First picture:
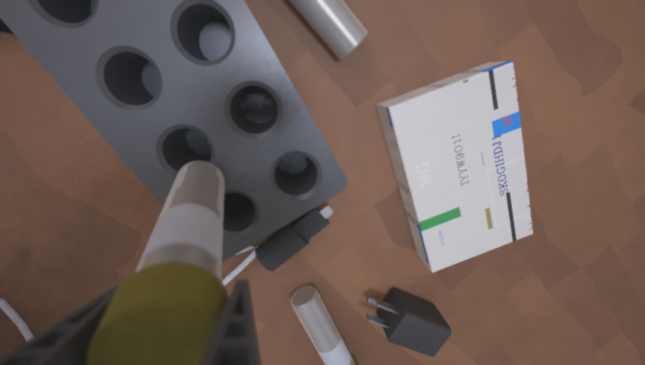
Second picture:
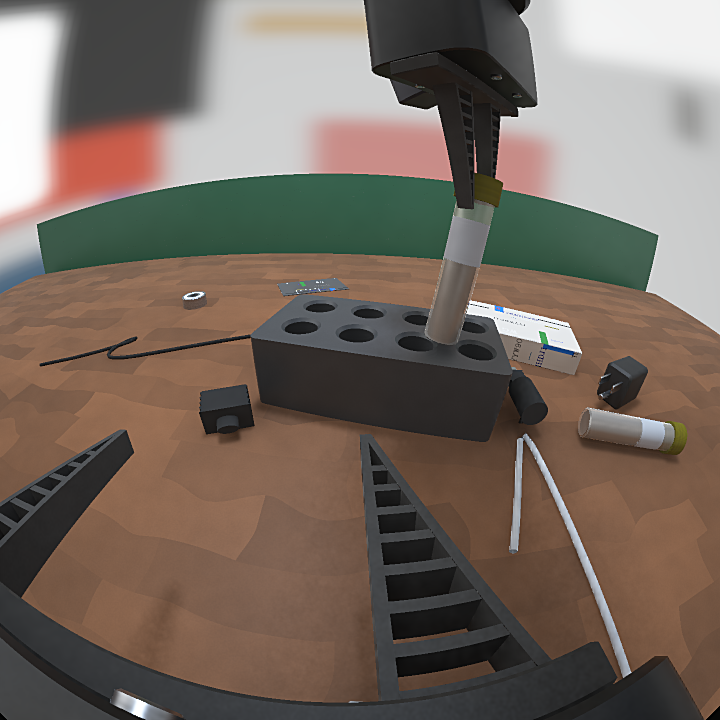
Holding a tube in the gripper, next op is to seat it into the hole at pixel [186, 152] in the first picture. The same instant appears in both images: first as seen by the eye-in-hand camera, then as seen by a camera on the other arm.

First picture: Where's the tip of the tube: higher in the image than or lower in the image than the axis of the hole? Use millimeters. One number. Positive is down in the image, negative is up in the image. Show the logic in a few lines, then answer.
Leading end at (201, 181), hole at (186, 152)
Gap along the axis ≈ 4.1 mm
Pushed straight in, it lands at (203, 178)
Its miss has a component of 26.6 px down in the image
Scale that way ≈ 2.21 px/mm
Offset = 26.6 / 2.21 = 12.0 mm
Answer: 12.0
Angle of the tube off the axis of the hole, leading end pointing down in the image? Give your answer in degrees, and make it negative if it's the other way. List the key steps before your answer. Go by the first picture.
Leading end at (201, 181)
50 mm back along its center line: (187, 242)
If it were straight, that would be at (162, 233)
The difference has a component of 10.7 px down in the image
At about 3.11 px/mm, that's 10.7 / 3.11 = 3.4 mm
Its back end leans asin(3.4 / 50) = 4° that way, so its leading end points up in the image
Answer: -4
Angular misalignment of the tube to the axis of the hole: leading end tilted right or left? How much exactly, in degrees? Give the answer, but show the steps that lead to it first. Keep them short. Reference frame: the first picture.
Leading end at (201, 181)
50 mm back along its center line: (187, 242)
If it were straight, that would be at (162, 233)
The difference has a component of 23.1 px right
At about 3.61 px/mm, that's 23.1 / 3.61 = 6.4 mm
Its back end leans asin(6.4 / 50) = 7° that way, so its leading end points left
Answer: left, 7°
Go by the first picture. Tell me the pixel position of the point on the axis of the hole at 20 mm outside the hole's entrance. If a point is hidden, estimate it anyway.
(171, 164)
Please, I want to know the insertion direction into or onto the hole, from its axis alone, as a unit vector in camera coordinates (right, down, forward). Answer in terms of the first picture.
[-0.14, -0.32, 0.94]
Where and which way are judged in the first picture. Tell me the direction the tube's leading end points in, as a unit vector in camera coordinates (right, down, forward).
[-0.26, -0.37, 0.89]
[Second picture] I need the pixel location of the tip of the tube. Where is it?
(440, 338)
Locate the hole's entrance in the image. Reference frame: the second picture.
(416, 340)
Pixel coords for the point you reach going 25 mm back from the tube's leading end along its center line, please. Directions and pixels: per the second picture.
(452, 296)
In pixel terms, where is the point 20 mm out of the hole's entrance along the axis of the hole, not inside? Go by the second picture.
(420, 308)
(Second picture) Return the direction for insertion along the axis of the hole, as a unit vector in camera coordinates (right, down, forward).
[-0.03, 0.88, 0.47]
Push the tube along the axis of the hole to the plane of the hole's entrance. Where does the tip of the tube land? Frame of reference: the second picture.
(439, 345)
